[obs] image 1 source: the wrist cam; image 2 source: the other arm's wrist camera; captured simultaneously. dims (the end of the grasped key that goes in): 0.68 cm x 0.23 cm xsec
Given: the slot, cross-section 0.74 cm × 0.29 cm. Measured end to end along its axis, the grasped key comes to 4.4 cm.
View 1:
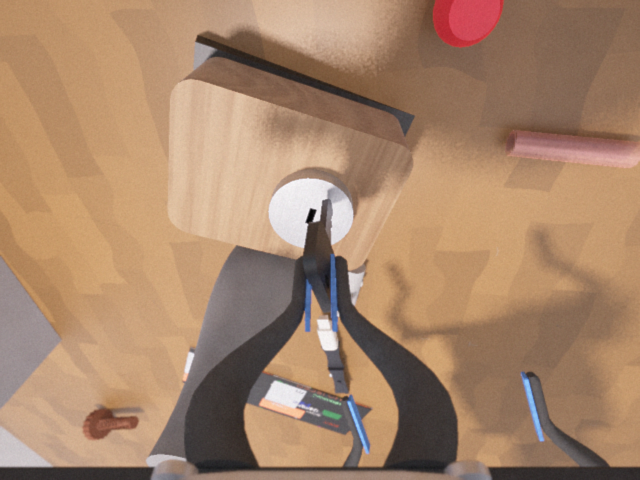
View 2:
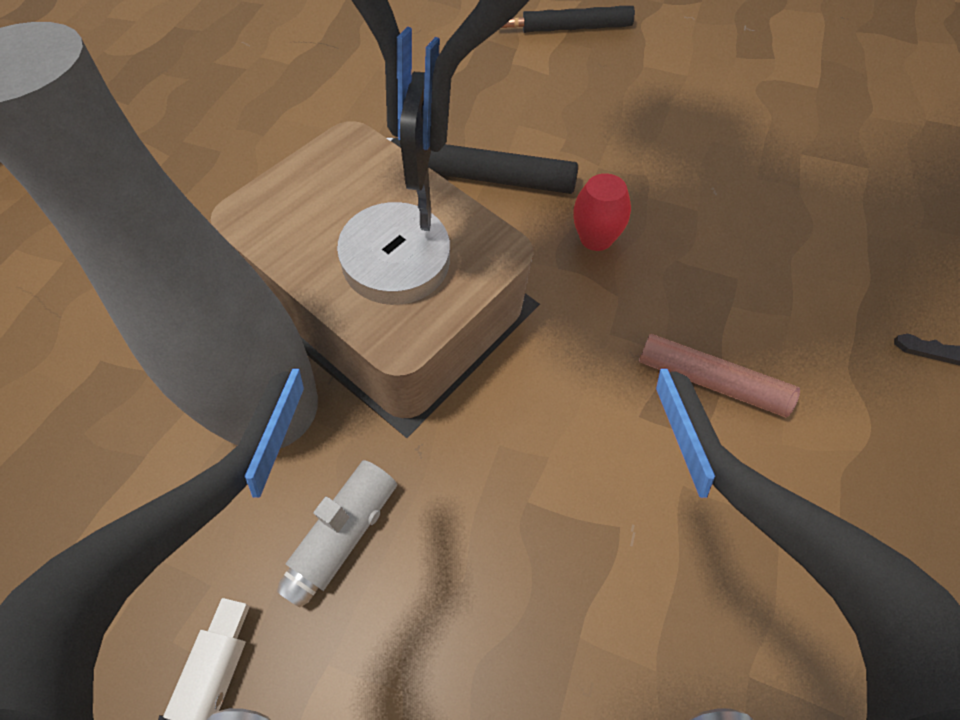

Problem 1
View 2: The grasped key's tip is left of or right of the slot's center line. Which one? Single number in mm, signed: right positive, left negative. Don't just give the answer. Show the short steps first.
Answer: Tip at (426, 228), slot at (394, 244)
Gap along the axis ≈ 2.4 mm
Pushed straight in, it lands at (426, 233)
Its miss has a component of 33.3 px right
Scale that way ≈ 3.51 px/mm
Offset = 33.3 / 3.51 = 9.5 mm
Final answer: 9.5
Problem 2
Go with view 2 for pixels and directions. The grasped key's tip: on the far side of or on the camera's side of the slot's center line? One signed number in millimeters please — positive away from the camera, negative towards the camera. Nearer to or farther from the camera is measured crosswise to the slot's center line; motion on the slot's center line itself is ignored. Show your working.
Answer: View 2: tip at (426, 228), slot at (394, 244)
View 1: tip at (328, 202), slot at (310, 216)
Let g be the gap along the axis, d the offset away from view 2's camera, and s the offset to the right in view 2
s ≈ 9.5 mm
In view 2 it looks 3.7 mm out along the axis: 0.63 g + 0.78 d - 0.03 s = 3.7
In view 1 it looks -5.4 mm out along the axis: 0.57 g - 0.66 d - 0.49 s = -5.4
Solving: g = 2.4 mm, d = 3.2 mm
Final answer: 3.2
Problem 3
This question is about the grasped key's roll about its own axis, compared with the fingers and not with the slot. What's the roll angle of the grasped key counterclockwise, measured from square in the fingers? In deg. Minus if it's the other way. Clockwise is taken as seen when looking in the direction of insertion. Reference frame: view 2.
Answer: 17
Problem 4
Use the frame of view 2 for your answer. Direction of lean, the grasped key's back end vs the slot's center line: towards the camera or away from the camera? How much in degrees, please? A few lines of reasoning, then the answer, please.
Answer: If it were straight, the grasped key would be seen about 40° from end-on
It's seen about 41° from end-on
Its back end leans 41 - 40 = 1° away from the camera, so its tip points towards the camera
Final answer: 1° away
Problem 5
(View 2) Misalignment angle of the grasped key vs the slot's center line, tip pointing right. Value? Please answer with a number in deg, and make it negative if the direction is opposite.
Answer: 2
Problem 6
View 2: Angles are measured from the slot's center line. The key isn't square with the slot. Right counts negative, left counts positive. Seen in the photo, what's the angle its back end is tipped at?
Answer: 2°
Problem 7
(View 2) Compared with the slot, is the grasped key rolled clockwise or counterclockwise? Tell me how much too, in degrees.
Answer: 34° counterclockwise
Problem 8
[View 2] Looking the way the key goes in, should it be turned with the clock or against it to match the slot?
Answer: With it
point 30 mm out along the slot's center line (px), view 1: (305, 272)
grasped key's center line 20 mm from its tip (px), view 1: (325, 237)
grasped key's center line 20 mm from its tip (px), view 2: (421, 175)
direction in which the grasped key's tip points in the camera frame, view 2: [-0.02, 0.47, 0.88]
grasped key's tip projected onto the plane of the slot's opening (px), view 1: (328, 199)
